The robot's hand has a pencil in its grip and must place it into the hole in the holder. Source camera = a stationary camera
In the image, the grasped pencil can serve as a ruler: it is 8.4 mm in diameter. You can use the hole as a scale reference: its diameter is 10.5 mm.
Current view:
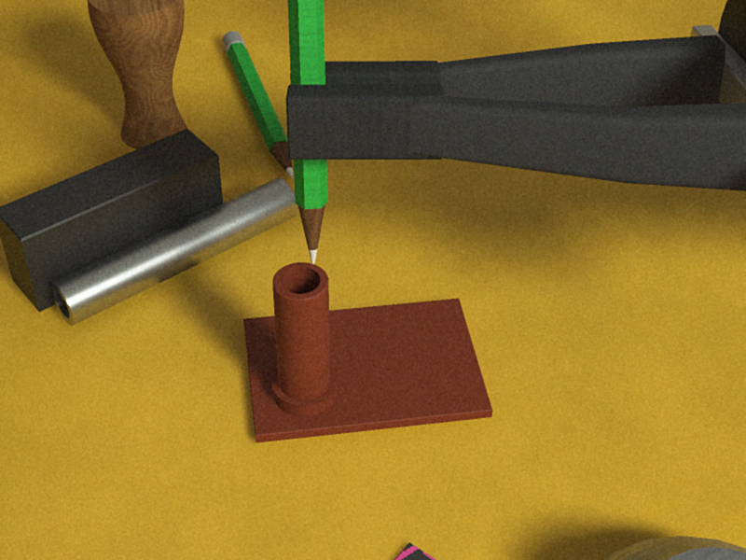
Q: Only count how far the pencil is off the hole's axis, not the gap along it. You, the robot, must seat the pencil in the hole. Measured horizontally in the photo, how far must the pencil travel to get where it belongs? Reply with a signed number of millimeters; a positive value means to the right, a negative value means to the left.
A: -3.5 mm
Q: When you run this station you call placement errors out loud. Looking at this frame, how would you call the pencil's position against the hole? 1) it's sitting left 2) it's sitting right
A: 2
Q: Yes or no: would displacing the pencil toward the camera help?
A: Yes
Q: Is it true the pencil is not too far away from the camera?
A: No
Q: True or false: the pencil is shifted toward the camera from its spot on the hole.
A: False
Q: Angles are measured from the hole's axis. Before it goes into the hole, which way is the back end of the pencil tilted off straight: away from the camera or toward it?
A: The back end is tilted 13.9° away from the camera.
